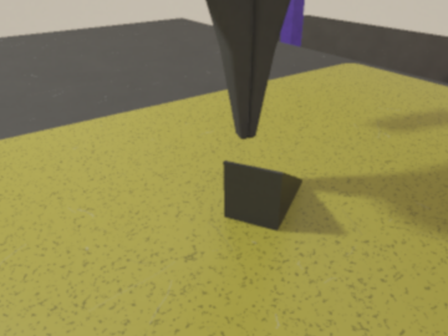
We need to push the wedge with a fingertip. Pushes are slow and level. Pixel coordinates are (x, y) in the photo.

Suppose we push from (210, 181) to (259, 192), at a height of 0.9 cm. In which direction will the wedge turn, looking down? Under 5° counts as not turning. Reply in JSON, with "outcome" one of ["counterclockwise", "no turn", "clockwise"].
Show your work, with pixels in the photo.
In the photo, it goes mostly right.
The center of mass is at (262, 188). Projected to the push's height, it's at (262, 193).
The push's line passes through the center of mass.
Pushing right, through the center of mass, slides it with almost no turn.
Answer: {"outcome": "no turn"}
